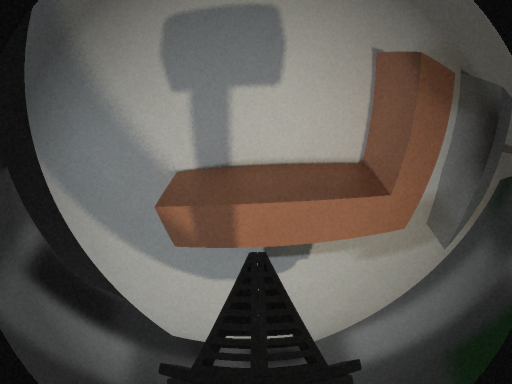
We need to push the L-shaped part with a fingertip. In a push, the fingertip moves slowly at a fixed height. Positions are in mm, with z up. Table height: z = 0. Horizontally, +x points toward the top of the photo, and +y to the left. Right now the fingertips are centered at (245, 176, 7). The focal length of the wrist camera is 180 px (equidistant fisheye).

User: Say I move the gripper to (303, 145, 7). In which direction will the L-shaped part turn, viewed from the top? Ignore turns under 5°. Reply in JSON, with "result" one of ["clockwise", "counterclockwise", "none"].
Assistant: {"result": "none"}

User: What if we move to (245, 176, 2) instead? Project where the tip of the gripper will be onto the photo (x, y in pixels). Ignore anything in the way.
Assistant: (257, 253)

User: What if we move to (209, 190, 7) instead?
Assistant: (238, 283)

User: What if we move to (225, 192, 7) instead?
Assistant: (234, 274)

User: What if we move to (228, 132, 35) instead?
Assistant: (326, 303)
